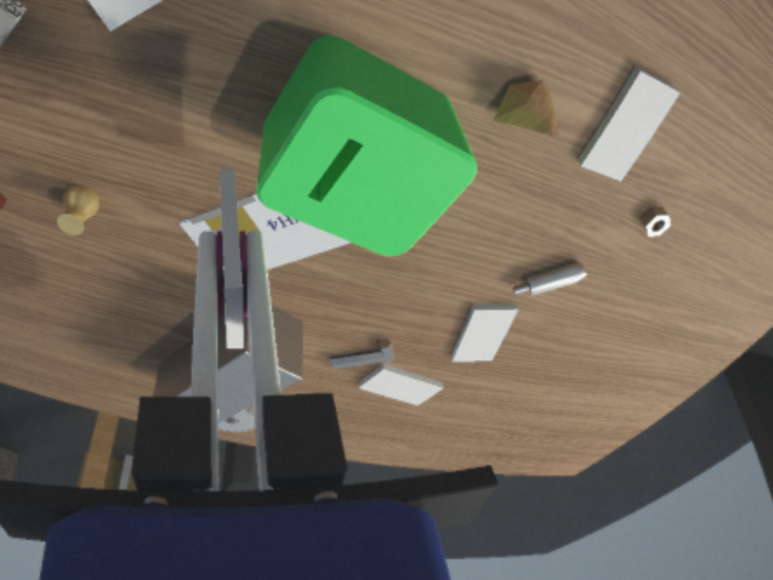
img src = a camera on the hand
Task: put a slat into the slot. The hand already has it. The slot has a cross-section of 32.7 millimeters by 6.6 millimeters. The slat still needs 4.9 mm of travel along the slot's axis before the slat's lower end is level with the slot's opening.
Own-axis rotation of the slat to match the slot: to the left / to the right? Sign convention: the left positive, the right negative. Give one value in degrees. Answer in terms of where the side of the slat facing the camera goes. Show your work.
Across its tip, its midline runs from x=220, y=200 to x=234, y=199
Matched to the slot, that would run from x=221, y=197 to x=233, y=201
So it's rolled about 24° to the left
Final answer: -24
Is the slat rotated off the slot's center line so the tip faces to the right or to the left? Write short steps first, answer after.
Tip at x=227, y=199
50 mm back along its center line: x=232, y=294
If it were straight, that would be at x=211, y=296
The difference has a component of 21.4 px to the right
At about 2.98 px/mm, that's 21.4 / 2.98 = 7.2 mm
Its rear end leans asin(7.2 / 50) = 8° that way, so its tip points to the left
Final answer: Left
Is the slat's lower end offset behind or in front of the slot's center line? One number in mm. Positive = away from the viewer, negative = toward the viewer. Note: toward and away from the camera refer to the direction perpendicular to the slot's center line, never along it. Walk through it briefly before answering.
Tip at x=227, y=199, slot at x=334, y=171
Gap along the axis ≈ 4.9 mm
Pushed straight in, it lands at x=228, y=192
Its miss has a component of 26.7 px away from the viewer
Scale that way ≈ 1.97 px/mm
Offset = 26.7 / 1.97 = 13.6 mm
Final answer: 13.6
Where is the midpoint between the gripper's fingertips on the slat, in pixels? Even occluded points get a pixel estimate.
x=231, y=254
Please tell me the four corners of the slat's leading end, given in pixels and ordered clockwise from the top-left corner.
x=220, y=167, x=234, y=167, x=234, y=228, x=221, y=229
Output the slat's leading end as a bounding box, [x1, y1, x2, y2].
[220, 167, 234, 229]
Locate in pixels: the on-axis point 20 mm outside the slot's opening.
x=336, y=205
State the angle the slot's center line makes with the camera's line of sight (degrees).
37 degrees
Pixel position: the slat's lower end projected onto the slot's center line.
x=335, y=179
